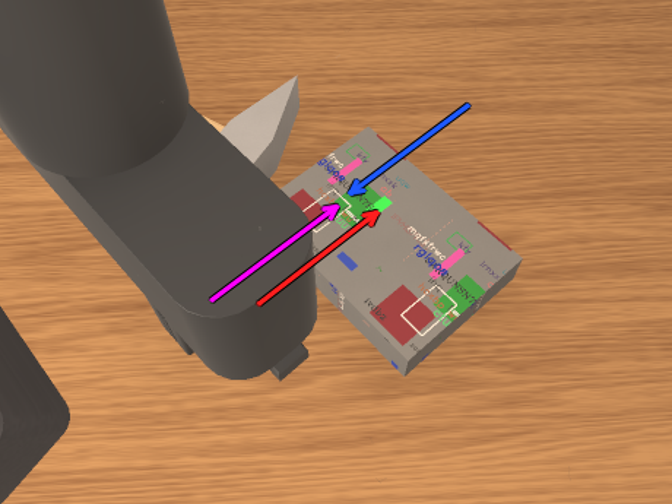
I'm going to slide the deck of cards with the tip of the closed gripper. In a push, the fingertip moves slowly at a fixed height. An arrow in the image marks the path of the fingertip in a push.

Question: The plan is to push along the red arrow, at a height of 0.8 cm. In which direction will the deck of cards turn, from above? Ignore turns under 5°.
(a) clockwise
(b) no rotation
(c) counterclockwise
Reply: a
